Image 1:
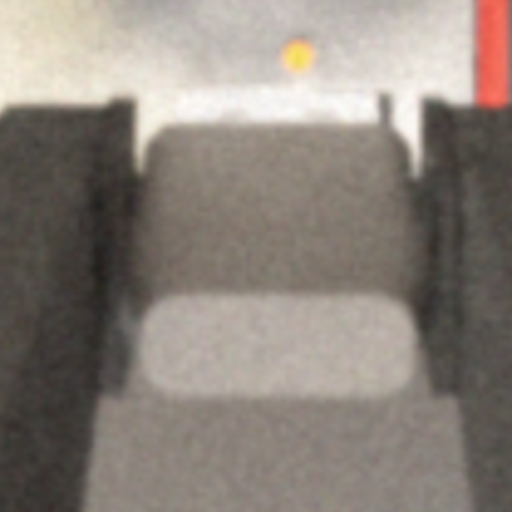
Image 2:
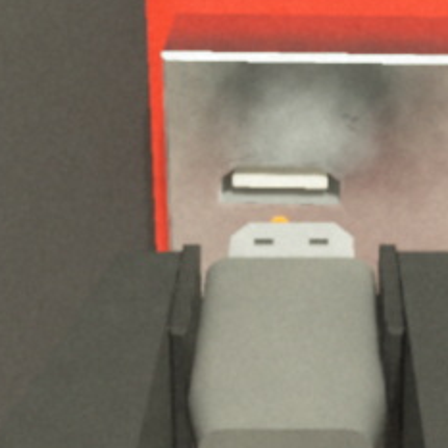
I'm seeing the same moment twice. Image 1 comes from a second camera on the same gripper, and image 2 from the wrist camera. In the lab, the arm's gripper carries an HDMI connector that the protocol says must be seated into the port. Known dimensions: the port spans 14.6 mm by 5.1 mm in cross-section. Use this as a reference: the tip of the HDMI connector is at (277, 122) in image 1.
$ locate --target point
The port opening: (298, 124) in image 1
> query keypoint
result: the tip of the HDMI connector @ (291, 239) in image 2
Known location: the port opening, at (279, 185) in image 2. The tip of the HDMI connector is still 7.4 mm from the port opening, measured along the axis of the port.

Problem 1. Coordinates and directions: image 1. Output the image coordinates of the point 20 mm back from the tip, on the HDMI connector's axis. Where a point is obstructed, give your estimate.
(277, 233)

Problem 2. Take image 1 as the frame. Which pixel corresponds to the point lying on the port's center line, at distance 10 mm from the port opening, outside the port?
(304, 170)

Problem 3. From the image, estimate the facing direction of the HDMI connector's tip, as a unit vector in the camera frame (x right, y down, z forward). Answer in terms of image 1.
[0.00, -0.17, 0.99]

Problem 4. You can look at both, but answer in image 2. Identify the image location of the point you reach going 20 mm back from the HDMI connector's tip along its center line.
(288, 346)

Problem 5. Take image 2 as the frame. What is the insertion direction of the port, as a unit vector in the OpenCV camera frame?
[0.03, -0.31, 0.95]

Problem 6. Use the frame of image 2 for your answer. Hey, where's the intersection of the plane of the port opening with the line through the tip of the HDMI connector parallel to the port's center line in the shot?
(294, 204)

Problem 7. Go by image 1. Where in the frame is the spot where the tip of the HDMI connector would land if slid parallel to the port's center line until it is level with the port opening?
(274, 90)

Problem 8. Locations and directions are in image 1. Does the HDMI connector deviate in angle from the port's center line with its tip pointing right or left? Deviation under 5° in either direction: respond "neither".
neither

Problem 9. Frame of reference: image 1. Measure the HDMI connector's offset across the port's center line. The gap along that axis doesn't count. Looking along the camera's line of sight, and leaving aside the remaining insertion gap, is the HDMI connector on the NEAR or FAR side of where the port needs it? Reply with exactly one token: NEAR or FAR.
NEAR

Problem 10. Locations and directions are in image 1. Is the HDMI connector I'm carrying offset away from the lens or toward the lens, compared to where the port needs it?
It's offset toward the lens.

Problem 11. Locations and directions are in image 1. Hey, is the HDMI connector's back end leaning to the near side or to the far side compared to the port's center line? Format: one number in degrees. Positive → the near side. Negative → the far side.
-1

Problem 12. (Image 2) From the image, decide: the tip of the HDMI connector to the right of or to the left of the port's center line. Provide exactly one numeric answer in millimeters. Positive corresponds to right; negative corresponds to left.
2.1
